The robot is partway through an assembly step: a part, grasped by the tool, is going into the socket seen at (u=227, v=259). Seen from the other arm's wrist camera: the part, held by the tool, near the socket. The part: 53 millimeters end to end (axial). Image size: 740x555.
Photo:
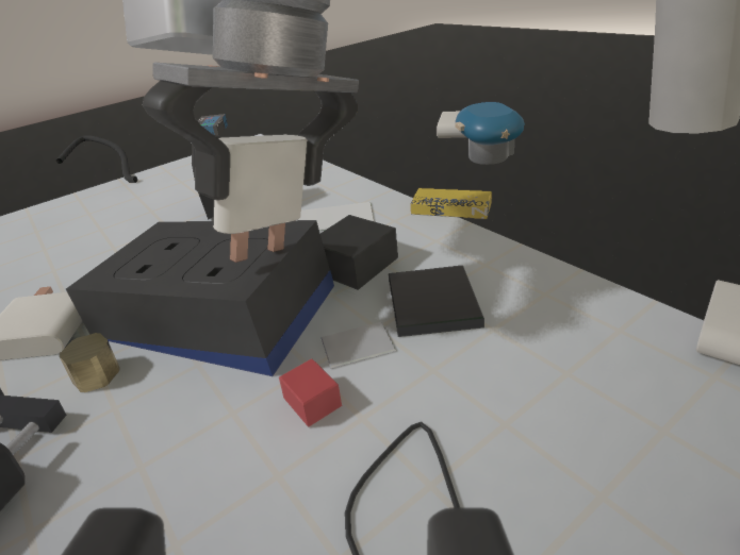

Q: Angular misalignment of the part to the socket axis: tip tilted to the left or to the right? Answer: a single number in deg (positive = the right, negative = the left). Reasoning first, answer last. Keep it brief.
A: Tip at (257, 254)
50 mm back along its center line: (264, 146)
If it were straight, that would be at (223, 152)
The difference has a component of 40.7 px to the right
At about 2.4 px/mm, that's 40.7 / 2.4 = 17.0 mm
Its back end leans asin(17.0 / 50) = 20° that way, so its tip points to the left
=> -20
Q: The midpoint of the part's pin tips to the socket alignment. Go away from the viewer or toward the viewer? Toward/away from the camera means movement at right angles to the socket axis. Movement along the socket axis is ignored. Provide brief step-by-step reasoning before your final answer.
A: Tip at (257, 254), socket at (227, 259)
Gap along the axis ≈ 4.6 mm
Pushed straight in, it lands at (260, 263)
Its miss has a component of 14.5 px toward the viewer
Scale that way ≈ 0.94 px/mm
Offset = 14.5 / 0.94 = 15.4 mm
=> Away
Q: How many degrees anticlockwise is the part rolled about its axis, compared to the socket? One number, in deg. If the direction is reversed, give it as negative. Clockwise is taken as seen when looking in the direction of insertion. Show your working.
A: Across its tip, its midline runs from (232, 261) to (280, 248)
Matched to the socket, that would run from (240, 264) to (273, 246)
So it's rolled about 17° clockwise
=> -17
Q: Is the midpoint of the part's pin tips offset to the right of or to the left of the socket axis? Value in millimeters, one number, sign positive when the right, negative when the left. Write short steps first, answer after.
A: Tip at (257, 254), socket at (227, 259)
Gap along the axis ≈ 4.6 mm
Pushed straight in, it lands at (260, 263)
Its miss has a component of 29.5 px to the right
Scale that way ≈ 2.17 px/mm
Offset = 29.5 / 2.17 = 13.6 mm
=> 13.6
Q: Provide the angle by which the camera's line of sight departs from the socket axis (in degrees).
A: 64°
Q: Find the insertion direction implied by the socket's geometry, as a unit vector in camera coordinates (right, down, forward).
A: [0.20, 0.87, 0.44]
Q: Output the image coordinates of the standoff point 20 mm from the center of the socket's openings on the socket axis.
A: (214, 222)
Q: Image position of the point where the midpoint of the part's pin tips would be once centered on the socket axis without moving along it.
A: (224, 251)
